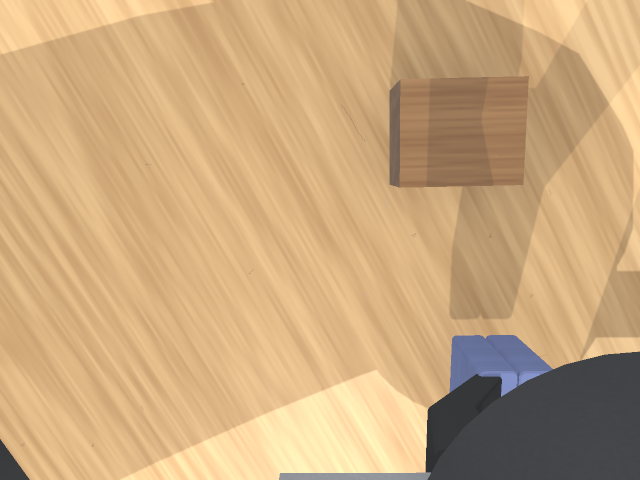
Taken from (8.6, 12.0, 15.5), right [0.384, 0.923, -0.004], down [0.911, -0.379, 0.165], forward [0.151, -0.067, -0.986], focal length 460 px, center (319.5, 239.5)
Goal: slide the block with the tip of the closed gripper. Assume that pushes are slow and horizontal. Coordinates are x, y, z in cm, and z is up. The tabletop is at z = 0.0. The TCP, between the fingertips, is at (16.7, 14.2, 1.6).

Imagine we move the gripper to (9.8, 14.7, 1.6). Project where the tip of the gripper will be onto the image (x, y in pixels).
(420, 167)

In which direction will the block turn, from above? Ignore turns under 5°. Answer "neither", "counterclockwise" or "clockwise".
clockwise

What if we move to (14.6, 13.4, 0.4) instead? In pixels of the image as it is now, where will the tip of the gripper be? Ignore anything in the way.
(426, 311)

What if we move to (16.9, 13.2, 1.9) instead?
(455, 393)

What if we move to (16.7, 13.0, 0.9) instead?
(440, 376)

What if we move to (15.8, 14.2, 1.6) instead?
(471, 346)

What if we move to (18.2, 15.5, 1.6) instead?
(533, 397)
